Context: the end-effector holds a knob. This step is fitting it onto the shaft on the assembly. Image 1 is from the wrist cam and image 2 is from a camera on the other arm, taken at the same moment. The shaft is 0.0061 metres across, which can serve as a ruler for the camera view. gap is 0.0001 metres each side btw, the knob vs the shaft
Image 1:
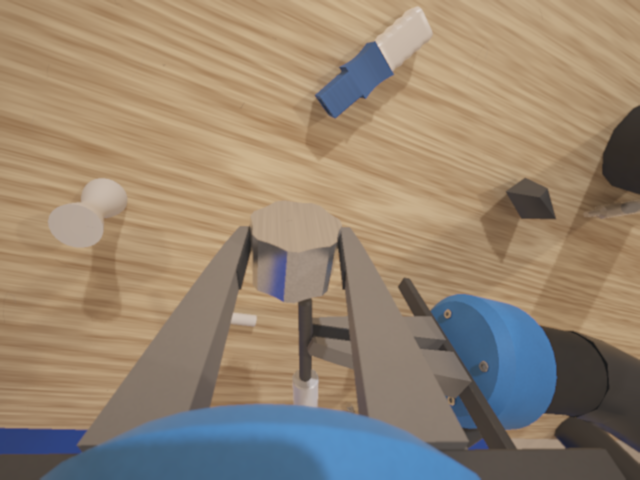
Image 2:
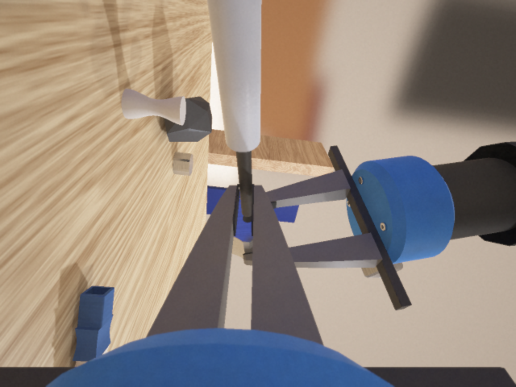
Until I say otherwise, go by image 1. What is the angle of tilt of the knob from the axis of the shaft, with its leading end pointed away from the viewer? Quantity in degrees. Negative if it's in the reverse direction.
2
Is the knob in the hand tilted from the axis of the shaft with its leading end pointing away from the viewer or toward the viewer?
Away
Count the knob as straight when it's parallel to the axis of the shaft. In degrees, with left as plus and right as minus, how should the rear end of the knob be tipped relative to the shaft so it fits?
+5°
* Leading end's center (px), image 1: [291, 272]
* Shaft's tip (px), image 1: [305, 299]
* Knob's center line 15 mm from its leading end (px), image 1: [294, 240]
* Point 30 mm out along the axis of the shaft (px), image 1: [304, 237]
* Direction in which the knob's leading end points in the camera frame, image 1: [-0.12, 0.81, 0.58]
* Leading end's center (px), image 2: [247, 218]
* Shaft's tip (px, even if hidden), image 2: [247, 213]
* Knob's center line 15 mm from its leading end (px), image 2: [249, 231]
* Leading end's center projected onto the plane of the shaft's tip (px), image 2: [247, 205]
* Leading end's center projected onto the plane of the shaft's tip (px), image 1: [292, 300]
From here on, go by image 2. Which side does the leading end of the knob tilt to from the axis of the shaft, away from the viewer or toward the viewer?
Away
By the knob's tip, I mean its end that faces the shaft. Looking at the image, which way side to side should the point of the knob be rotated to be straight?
Right
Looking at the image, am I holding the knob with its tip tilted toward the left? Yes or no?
Yes
